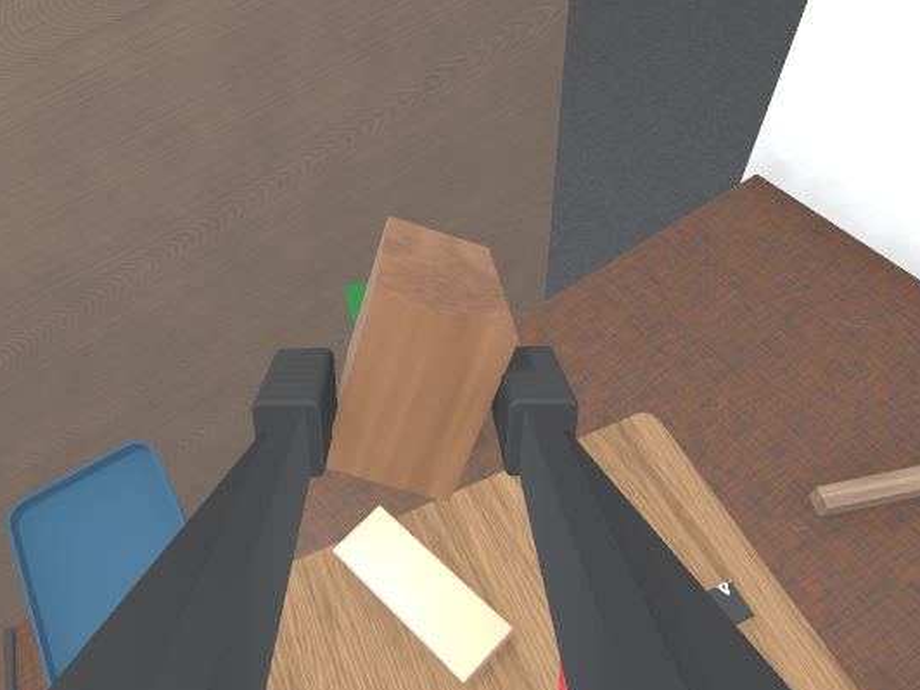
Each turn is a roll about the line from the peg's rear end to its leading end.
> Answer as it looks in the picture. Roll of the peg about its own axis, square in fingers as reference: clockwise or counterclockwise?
clockwise

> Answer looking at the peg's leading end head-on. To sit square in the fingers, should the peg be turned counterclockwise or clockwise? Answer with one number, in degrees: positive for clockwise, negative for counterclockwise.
18
